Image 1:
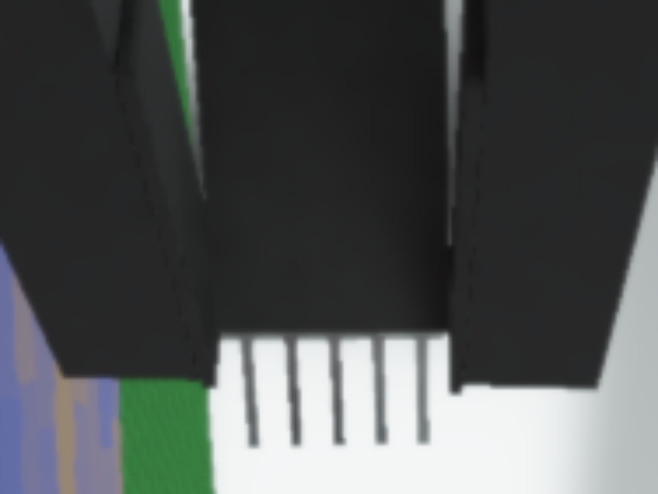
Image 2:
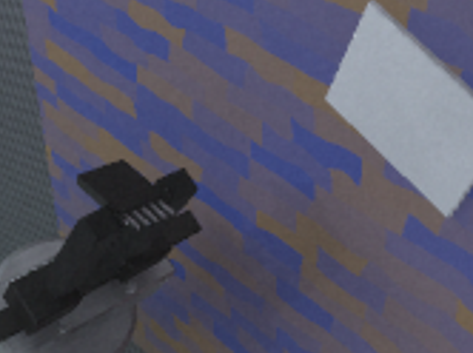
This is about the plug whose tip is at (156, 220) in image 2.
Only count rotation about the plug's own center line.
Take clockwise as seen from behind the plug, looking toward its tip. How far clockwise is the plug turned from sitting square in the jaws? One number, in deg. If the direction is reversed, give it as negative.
-5
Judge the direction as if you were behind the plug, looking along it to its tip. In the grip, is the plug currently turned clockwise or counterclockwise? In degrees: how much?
counterclockwise, 5 degrees
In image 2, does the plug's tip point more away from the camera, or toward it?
toward
